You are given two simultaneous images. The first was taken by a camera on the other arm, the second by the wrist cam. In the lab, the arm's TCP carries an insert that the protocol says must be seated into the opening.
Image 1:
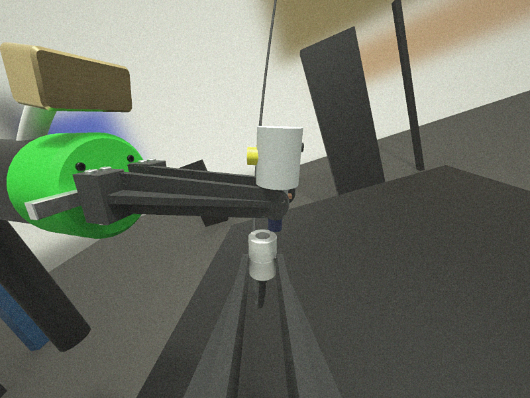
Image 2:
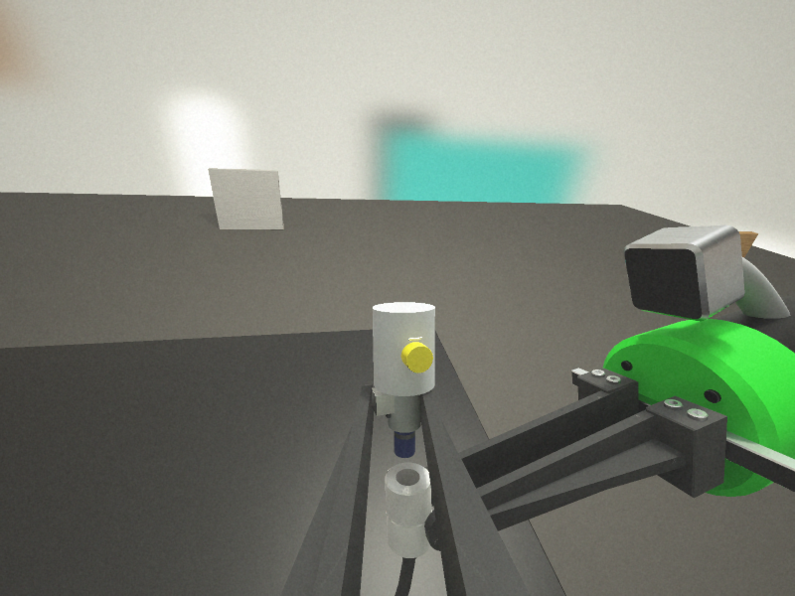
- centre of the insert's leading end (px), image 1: [274, 228]
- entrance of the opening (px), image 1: [262, 235]
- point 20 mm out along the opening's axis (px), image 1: [262, 200]
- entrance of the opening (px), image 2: [407, 476]
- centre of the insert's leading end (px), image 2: [404, 451]
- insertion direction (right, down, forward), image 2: [0.03, 0.99, 0.16]
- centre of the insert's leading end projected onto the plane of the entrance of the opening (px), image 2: [405, 463]
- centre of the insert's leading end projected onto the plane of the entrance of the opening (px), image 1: [274, 236]
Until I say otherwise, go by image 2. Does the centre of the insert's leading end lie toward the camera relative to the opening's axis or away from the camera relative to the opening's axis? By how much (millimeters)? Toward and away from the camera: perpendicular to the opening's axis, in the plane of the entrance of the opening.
6.6 mm away
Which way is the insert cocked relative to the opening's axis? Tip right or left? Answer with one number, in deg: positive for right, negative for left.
-1.4
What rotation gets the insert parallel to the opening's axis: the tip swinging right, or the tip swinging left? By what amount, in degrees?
1.4° right
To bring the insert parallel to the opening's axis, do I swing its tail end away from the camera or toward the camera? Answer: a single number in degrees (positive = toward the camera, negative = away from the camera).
2.0
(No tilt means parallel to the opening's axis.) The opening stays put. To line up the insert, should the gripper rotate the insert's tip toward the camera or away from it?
Rotate the tip 2.0° away from the camera.
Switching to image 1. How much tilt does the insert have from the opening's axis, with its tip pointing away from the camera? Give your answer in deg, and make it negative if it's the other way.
1.9
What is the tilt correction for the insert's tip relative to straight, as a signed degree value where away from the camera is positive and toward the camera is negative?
-1.9°
